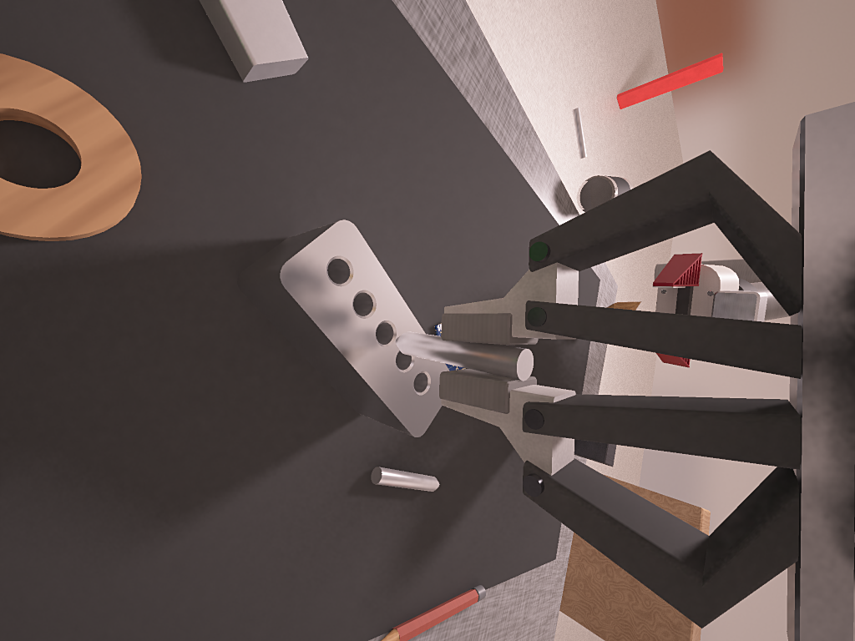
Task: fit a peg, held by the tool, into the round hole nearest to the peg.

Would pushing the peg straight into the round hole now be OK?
Not yet. Move the peg 2.4 mm up in the image and 1.8 mm toward the camera. Then push it straight in.
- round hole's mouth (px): (386, 333)
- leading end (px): (399, 341)
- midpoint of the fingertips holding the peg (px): (457, 355)
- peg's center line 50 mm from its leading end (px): (512, 362)
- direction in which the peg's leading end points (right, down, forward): [-0.69, -0.07, 0.72]
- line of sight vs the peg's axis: 39 deg
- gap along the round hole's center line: 6.2 mm
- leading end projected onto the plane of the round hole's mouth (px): (388, 340)
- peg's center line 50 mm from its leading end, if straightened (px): (515, 356)
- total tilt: 2 deg
